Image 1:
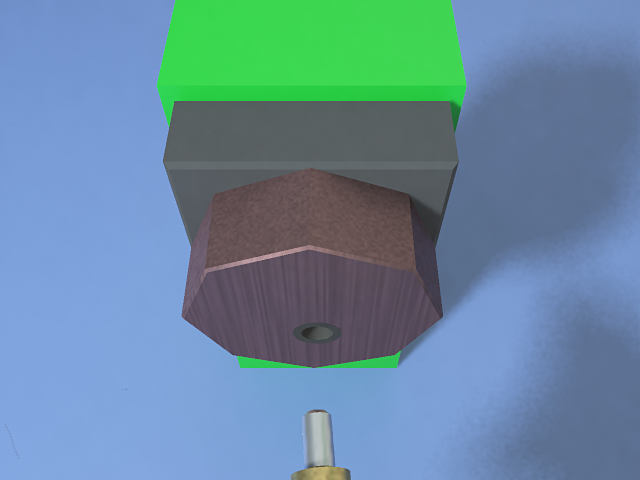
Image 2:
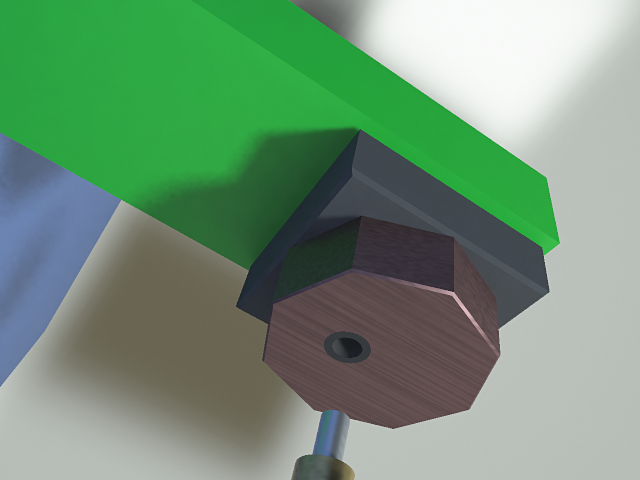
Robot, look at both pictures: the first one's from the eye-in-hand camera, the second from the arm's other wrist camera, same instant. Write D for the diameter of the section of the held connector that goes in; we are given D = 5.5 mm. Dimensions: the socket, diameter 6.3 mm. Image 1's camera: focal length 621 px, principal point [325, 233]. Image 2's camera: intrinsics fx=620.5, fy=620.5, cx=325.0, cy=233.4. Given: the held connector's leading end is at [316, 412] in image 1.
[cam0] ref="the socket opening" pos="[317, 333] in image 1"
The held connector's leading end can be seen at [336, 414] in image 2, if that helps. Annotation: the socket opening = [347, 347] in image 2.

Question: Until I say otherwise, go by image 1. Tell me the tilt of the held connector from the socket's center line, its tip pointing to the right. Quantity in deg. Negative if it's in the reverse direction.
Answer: -4.2
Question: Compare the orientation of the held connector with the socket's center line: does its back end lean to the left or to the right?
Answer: right
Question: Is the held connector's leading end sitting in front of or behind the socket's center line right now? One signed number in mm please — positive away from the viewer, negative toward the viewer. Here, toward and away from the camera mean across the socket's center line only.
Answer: -0.1
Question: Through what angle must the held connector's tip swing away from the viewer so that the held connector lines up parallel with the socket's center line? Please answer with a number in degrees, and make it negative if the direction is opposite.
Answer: 0.0
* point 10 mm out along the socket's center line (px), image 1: [316, 381]
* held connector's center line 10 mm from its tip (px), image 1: [320, 468]
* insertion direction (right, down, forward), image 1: [0.00, -0.83, 0.56]
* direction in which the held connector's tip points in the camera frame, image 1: [-0.07, -0.83, 0.56]
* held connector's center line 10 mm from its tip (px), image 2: [325, 464]
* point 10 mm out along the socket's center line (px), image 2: [340, 387]
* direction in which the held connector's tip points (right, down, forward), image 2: [0.20, -0.67, 0.71]
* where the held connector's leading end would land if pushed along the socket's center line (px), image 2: [347, 347]
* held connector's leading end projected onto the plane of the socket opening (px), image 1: [317, 333]
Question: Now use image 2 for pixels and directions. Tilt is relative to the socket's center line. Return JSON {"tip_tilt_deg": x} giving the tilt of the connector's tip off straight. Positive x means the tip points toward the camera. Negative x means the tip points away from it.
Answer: {"tip_tilt_deg": 3.7}
